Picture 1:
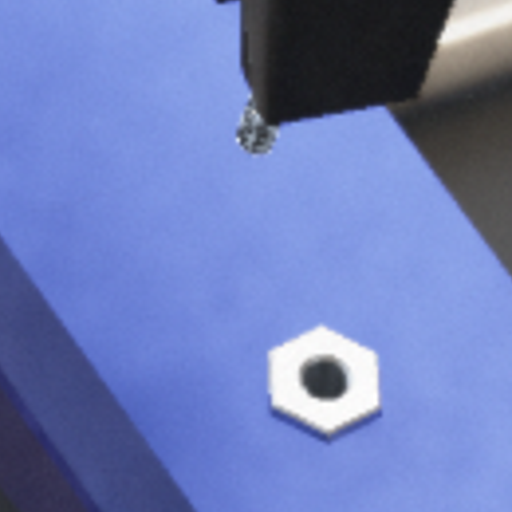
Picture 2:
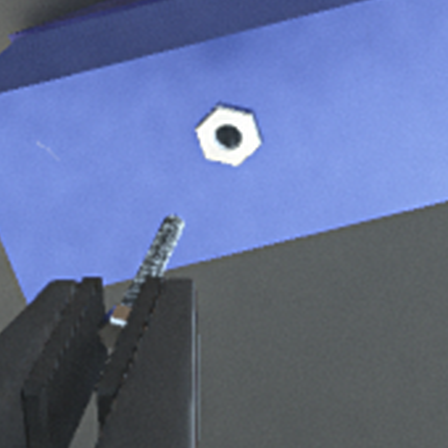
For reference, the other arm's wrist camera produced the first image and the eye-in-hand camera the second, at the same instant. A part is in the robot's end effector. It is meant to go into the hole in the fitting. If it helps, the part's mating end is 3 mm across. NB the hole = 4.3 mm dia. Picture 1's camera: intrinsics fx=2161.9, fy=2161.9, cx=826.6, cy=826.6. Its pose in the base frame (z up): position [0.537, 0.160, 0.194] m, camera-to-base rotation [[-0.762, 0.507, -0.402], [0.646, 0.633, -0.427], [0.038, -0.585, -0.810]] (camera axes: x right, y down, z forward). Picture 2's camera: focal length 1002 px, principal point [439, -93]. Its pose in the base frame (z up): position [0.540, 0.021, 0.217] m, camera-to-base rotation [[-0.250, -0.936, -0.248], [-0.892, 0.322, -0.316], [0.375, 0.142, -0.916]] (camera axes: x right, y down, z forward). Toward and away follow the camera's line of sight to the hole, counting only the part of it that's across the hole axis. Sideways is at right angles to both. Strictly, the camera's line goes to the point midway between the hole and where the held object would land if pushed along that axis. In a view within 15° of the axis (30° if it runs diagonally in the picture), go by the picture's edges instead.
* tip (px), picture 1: [254, 140]
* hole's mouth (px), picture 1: [325, 377]
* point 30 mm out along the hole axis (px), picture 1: [345, 196]
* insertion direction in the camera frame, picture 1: [-0.27, 0.32, 0.91]
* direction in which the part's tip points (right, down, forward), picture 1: [-0.43, 0.25, 0.87]
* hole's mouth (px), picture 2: [227, 137]
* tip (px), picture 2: [174, 222]
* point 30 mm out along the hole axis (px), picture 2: [191, 234]
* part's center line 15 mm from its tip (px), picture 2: [133, 306]
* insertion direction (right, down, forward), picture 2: [-0.03, -0.25, 0.97]
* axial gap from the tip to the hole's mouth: 39.8 mm
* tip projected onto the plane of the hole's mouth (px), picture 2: [226, 95]
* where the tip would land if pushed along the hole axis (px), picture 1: [243, 394]
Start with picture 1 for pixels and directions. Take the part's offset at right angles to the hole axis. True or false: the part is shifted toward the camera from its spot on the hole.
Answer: True
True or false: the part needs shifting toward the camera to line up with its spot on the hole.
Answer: False
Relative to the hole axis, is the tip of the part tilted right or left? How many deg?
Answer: Hard to tell from this view: probably between 39 degrees left and 4 degrees left. A closer look or another angle would help.
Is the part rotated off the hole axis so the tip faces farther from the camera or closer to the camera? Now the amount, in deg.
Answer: Unclear from this view: probably between 25 degrees closer and 16 degrees farther. A closer look or another angle would help.
